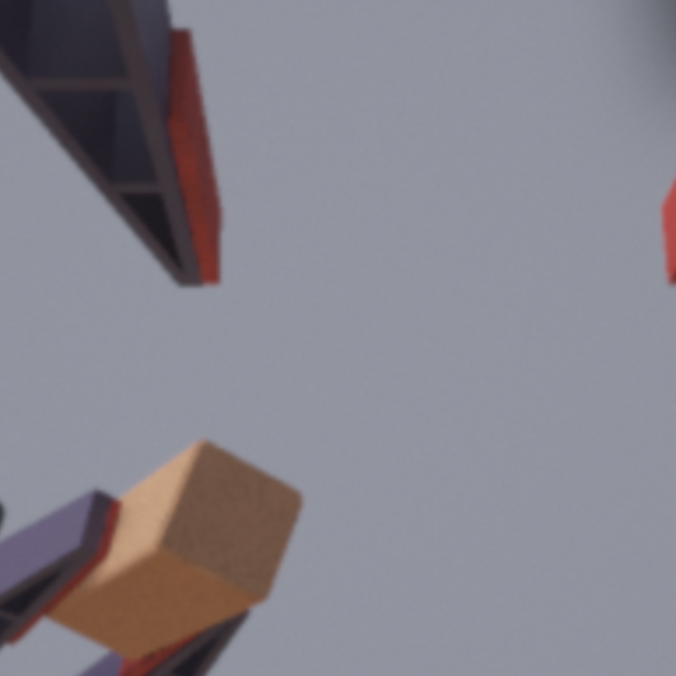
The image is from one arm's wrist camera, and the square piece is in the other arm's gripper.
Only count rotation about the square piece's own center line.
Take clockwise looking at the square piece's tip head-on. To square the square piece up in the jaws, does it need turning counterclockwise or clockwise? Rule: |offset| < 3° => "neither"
counterclockwise
